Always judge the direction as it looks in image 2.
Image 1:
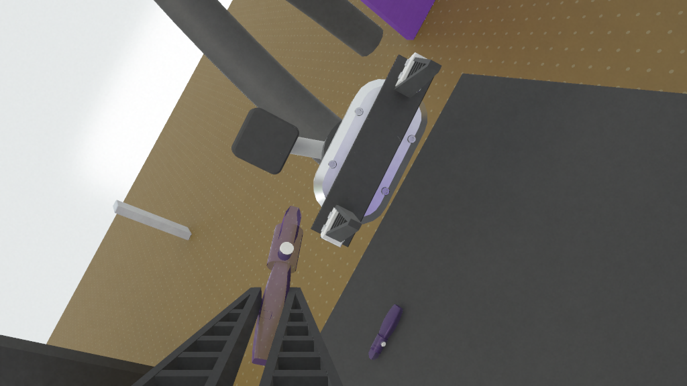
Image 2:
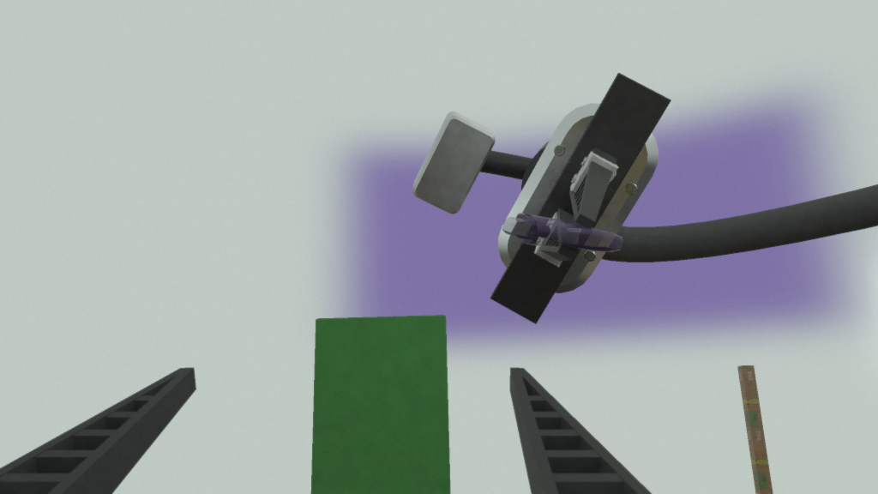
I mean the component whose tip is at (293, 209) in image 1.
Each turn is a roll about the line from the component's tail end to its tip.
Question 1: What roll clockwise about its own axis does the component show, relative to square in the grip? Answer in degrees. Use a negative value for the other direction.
-16.2
